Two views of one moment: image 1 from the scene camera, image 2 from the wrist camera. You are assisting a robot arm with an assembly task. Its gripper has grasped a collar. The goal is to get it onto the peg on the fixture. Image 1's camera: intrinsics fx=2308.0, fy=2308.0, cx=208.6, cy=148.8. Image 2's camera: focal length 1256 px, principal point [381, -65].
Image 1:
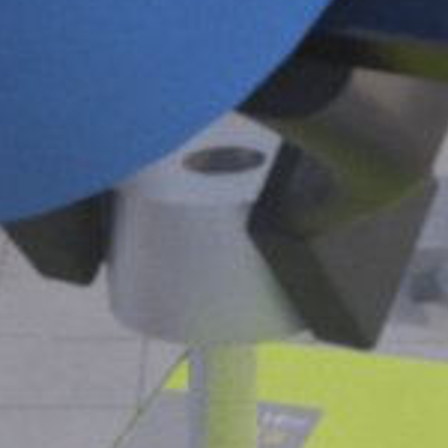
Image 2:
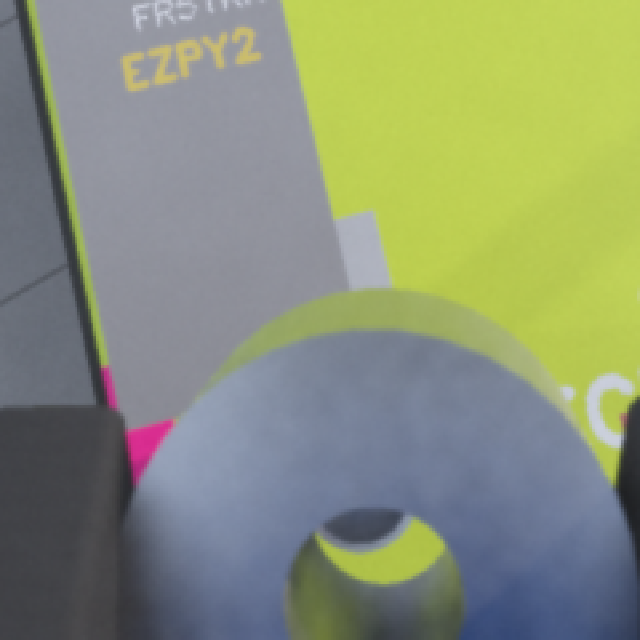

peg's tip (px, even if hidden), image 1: [223, 301]
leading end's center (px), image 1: [232, 297]
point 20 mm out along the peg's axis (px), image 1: [225, 124]
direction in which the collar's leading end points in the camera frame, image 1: [0.06, 0.95, 0.32]
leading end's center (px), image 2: [382, 506]
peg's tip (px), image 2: [360, 491]
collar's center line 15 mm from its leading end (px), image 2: [374, 599]
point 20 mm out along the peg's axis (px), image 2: [364, 601]
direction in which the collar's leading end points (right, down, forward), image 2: [0.03, 0.14, 0.99]
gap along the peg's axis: 1 mm
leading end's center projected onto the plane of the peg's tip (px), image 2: [382, 501]
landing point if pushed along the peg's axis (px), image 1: [232, 306]
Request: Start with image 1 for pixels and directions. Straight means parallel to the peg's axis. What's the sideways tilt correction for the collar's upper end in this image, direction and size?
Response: Right, 4°
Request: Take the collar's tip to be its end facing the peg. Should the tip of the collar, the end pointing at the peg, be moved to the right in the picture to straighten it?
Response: No
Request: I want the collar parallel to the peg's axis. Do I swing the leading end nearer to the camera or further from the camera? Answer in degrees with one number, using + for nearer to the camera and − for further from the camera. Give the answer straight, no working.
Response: 0
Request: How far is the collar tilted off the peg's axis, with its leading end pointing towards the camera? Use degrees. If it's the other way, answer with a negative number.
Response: 0
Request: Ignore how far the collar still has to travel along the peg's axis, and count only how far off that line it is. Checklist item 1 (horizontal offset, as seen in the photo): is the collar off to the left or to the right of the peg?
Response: Right
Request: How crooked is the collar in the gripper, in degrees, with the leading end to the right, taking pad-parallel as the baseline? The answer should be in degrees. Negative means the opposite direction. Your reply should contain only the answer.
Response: 3
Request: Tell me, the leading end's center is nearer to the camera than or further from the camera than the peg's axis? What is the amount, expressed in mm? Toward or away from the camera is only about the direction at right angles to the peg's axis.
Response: nearer, 1 mm
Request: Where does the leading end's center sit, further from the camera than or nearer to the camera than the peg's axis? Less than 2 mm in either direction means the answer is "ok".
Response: ok
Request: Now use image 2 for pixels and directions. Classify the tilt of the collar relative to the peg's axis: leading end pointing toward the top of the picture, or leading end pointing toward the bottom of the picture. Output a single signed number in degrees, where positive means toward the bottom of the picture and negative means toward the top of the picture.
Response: -2
